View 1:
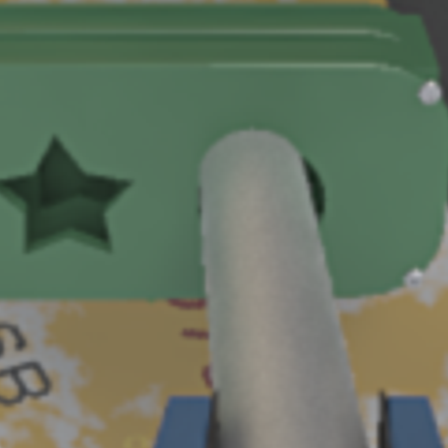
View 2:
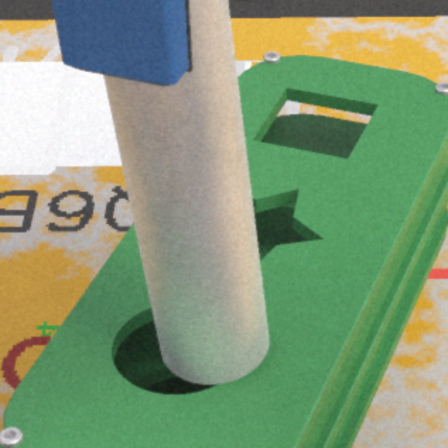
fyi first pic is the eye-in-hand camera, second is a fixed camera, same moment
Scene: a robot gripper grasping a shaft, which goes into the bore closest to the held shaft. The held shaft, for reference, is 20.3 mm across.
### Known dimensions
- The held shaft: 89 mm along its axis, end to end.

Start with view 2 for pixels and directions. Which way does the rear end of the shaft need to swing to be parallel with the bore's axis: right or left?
Right
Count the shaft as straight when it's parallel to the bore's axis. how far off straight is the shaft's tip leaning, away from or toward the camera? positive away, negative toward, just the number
+4°
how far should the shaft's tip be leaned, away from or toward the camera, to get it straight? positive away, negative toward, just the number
-4°
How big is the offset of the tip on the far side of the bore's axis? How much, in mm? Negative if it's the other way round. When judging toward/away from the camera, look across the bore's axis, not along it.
-1
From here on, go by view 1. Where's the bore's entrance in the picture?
[261, 201]
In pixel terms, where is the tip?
[251, 175]
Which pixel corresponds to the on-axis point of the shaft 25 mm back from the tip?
[262, 250]
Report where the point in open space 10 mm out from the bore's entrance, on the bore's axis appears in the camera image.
[261, 228]
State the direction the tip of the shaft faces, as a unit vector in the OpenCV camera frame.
[-0.12, -0.52, 0.84]
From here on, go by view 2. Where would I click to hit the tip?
[215, 343]
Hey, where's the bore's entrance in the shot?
[179, 346]
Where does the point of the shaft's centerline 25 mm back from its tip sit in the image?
[198, 245]
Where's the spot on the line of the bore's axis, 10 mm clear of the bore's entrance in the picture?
[175, 306]
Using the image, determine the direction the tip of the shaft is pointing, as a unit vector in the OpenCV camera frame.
[0.07, 0.66, 0.75]
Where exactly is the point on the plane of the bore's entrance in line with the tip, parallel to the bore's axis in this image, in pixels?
[215, 347]
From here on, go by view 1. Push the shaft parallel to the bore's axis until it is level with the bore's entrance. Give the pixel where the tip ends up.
[251, 173]
